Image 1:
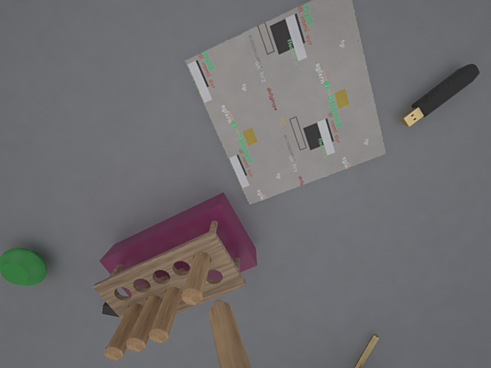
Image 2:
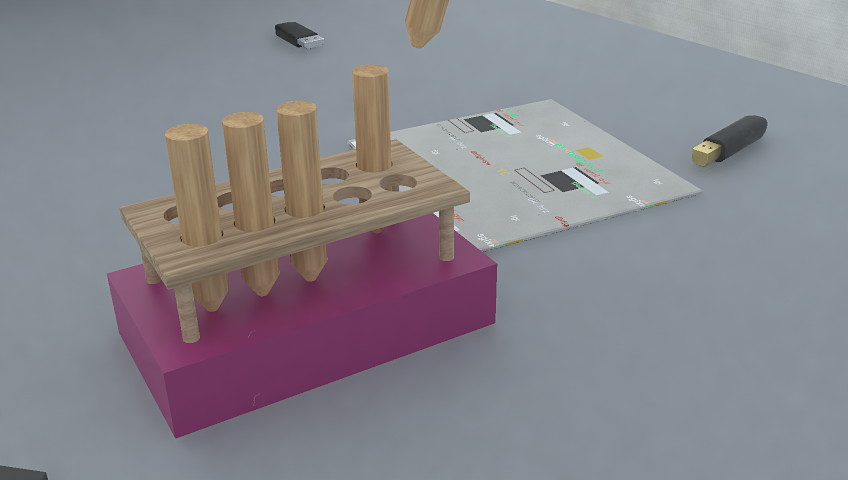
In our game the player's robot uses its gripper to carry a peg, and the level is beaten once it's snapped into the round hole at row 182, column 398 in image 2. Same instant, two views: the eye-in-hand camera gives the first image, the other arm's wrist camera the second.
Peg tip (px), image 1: [217, 302]
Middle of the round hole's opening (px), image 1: [213, 277]
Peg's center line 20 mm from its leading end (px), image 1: [226, 332]
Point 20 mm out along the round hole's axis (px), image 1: [210, 298]
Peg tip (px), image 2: [416, 46]
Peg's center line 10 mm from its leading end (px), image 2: [425, 16]
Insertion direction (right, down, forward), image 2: [0.01, 0.87, 0.50]
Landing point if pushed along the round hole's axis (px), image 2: [418, 159]
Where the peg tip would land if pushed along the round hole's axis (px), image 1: [224, 255]

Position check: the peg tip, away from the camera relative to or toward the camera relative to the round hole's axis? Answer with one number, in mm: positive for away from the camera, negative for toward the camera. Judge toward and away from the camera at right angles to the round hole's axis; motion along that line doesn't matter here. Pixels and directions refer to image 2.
18.1

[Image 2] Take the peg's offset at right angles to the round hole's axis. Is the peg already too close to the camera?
No

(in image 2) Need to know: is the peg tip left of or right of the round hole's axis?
Right

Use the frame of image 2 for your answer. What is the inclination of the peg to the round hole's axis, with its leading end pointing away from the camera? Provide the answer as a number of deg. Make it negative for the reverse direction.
-5

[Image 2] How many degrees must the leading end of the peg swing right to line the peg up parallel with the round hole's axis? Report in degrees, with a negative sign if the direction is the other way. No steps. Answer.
17

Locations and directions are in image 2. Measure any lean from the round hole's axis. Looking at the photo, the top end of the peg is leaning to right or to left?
right
